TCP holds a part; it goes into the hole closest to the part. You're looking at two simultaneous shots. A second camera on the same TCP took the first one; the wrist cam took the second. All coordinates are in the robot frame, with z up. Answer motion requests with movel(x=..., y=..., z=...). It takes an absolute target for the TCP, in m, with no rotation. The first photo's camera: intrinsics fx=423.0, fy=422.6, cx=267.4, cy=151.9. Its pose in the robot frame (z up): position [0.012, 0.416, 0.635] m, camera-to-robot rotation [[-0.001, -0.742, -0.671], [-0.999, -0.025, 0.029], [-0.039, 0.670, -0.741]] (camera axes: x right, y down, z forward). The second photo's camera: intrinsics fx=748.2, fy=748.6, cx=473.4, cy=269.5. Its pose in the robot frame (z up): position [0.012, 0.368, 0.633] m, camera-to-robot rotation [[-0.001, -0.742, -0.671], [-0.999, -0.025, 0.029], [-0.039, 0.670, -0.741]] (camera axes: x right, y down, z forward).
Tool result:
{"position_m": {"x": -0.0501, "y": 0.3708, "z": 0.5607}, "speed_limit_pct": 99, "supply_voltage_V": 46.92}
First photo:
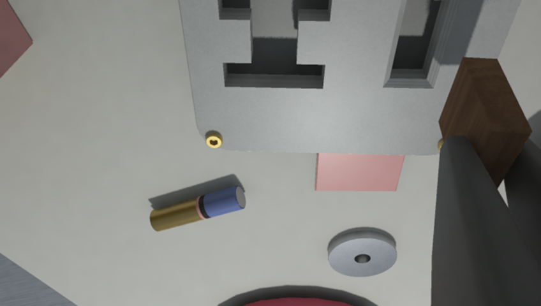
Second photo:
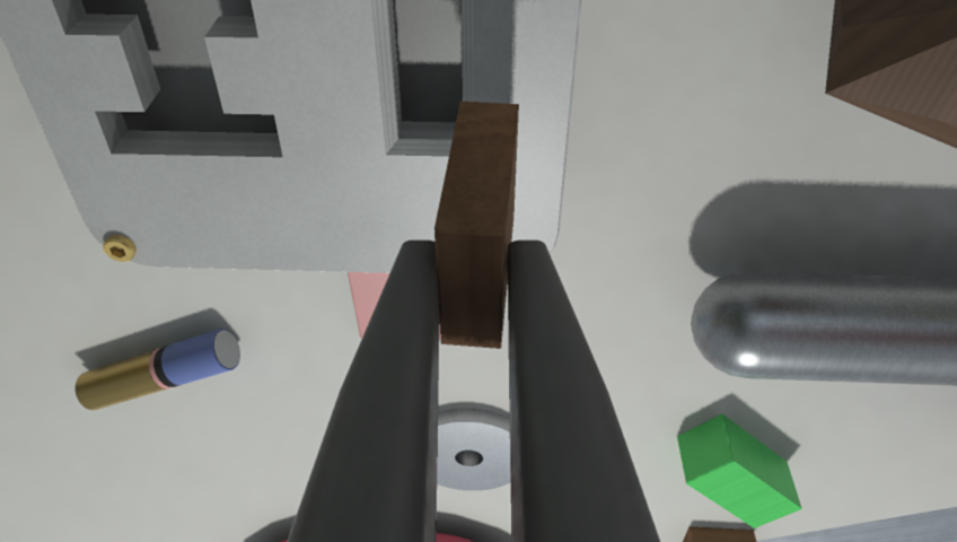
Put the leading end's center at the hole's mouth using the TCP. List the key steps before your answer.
Now at {"x": -0.0501, "y": 0.3708, "z": 0.5607}
Move by {"x": 0.0056, "y": 0.0100, "z": -0.0136}
x: -0.0501 + 0.0056 = -0.0445
y: 0.3708 + 0.0100 = 0.3808
z: 0.5607 - 0.0136 = 0.5471
Final answer: movel(x=-0.0445, y=0.3808, z=0.5471)
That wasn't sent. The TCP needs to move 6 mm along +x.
movel(x=-0.0441, y=0.3708, z=0.5607)
